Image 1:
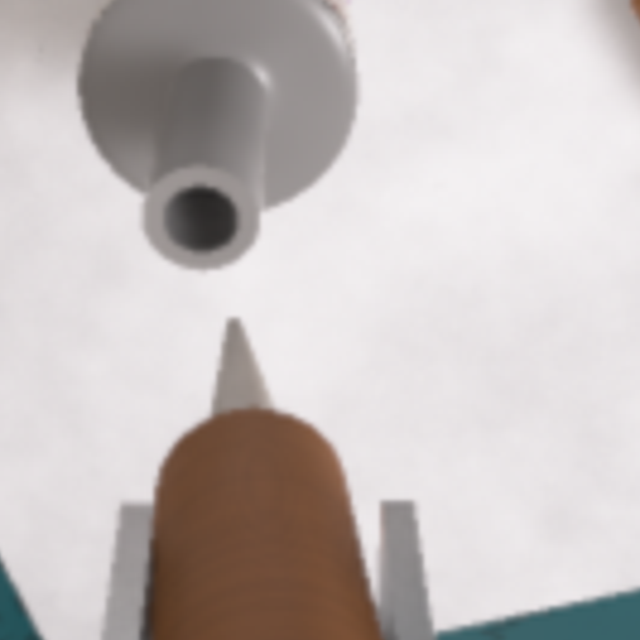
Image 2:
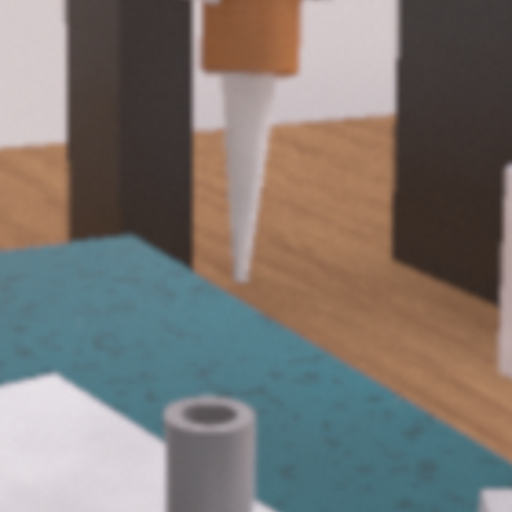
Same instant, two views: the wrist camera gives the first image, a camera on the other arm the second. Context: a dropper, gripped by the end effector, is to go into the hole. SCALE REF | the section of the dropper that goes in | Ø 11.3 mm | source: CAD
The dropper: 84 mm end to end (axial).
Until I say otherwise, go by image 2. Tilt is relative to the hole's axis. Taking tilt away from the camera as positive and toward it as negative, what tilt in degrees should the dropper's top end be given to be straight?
-11°
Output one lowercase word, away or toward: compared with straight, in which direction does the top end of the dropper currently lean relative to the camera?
away
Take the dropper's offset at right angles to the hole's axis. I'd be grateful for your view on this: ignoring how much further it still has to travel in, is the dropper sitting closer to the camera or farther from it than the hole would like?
farther
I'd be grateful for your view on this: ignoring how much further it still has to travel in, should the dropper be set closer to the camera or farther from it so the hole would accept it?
closer
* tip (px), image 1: (234, 324)
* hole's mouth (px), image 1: (200, 219)
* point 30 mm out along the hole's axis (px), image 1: (185, 331)
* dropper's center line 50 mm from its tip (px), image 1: (255, 534)
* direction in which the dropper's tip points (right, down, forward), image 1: [-0.07, -0.28, 0.96]
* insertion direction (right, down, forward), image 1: [0.02, -0.43, 0.90]
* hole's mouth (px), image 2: (209, 414)
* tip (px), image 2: (240, 281)
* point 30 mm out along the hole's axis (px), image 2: (209, 272)
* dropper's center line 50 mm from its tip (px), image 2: (250, 33)
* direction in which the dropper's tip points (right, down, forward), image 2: [-0.04, 1.00, -0.01]
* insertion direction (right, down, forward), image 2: [0.00, 0.99, 0.17]
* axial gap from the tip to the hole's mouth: 27.7 mm
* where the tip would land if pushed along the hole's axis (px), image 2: (239, 411)
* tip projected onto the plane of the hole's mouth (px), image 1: (242, 222)
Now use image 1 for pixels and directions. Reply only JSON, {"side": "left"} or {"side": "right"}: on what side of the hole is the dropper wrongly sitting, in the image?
{"side": "right"}
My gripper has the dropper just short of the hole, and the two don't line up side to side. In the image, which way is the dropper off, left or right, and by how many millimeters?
Right, 6.4 mm
